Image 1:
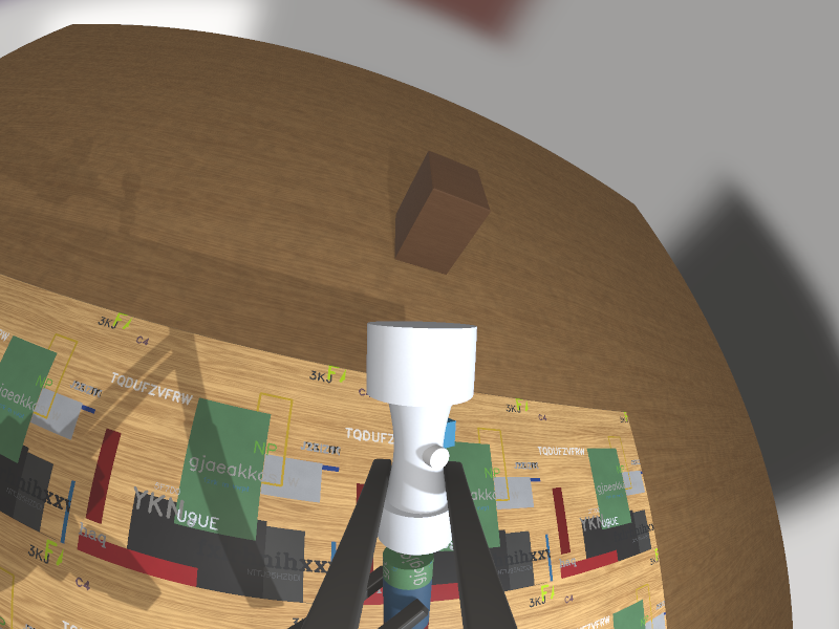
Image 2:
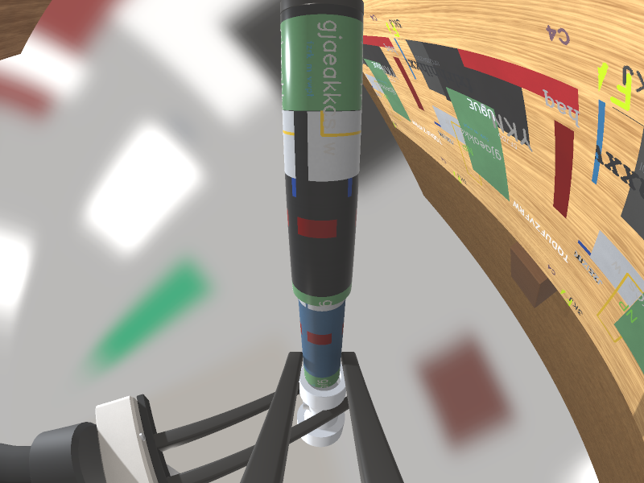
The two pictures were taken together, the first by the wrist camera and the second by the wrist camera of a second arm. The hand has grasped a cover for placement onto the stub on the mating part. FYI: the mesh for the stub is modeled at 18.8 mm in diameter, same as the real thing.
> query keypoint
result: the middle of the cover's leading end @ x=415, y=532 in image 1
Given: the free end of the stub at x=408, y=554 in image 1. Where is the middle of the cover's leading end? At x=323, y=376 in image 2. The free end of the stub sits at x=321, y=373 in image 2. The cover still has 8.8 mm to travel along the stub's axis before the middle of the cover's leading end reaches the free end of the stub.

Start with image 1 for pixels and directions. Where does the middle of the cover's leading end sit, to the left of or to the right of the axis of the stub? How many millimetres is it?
2.2 mm right
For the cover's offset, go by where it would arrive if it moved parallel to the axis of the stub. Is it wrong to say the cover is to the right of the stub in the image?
No
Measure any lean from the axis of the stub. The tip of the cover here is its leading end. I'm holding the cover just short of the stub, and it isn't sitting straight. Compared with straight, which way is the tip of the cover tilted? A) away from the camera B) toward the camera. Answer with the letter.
A
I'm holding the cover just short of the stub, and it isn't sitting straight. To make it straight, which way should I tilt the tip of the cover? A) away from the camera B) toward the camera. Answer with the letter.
B
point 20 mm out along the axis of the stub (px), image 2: x=321, y=390
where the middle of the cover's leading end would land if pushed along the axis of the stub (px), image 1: x=414, y=550
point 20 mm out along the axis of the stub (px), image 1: x=409, y=510
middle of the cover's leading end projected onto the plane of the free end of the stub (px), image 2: x=323, y=368
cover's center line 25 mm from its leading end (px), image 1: x=417, y=474
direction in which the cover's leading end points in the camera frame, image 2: [0.03, -0.87, -0.49]
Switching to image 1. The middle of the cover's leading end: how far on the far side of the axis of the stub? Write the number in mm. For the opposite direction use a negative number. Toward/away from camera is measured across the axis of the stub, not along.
2.7
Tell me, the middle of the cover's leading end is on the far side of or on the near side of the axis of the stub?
far side
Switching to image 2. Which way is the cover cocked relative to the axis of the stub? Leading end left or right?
right
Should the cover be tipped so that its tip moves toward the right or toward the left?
Its tip should move toward the left.
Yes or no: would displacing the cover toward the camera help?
Yes
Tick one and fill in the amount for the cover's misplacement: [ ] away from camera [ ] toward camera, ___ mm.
Away from camera, 3.3 mm
